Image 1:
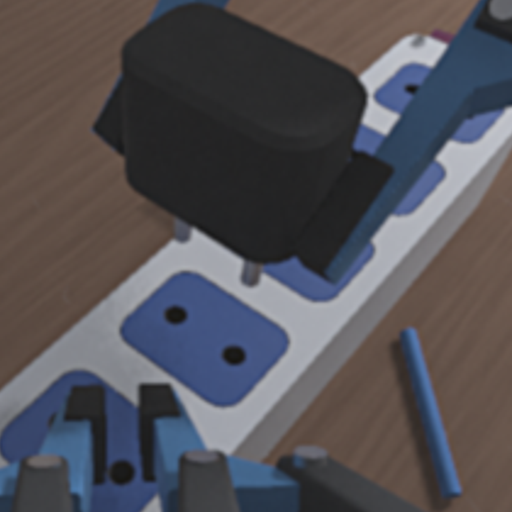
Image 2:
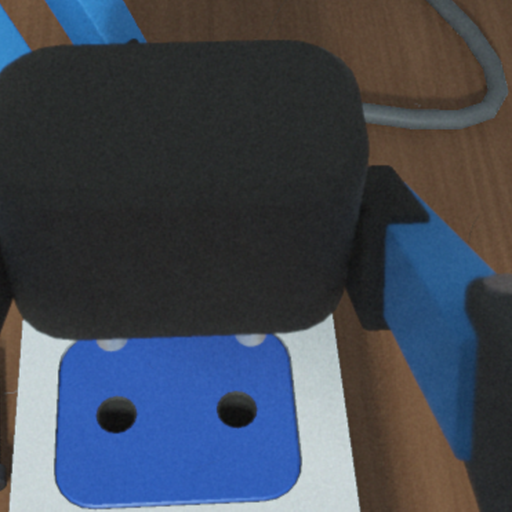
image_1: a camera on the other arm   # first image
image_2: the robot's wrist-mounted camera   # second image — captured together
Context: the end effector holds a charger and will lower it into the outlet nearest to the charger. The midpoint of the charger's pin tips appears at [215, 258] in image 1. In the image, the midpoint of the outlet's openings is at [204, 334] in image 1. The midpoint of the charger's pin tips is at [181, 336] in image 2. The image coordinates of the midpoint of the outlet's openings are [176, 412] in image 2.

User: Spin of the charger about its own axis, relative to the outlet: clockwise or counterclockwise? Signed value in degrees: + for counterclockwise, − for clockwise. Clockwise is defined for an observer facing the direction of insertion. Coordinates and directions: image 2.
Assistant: 0

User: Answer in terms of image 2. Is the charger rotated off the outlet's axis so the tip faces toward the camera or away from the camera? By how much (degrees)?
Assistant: 1° toward

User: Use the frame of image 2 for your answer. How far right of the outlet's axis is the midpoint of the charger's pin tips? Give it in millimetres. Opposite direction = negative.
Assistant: +1.0

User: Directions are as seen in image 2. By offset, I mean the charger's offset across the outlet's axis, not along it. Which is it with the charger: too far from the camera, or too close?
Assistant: Too close to the camera, 1.6 mm.

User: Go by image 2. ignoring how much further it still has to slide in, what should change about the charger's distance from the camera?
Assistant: make it farther
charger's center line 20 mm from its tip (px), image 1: [224, 189]
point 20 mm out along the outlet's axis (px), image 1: [211, 283]
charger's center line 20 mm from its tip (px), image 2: [179, 252]
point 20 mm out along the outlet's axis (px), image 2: [174, 349]
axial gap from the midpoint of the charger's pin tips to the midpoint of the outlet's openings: 26.2 mm
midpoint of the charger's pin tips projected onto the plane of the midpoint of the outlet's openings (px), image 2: [183, 421]
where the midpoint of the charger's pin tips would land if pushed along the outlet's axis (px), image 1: [204, 328]

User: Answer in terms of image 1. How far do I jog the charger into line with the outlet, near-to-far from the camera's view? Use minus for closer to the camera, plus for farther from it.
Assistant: -1.9 mm
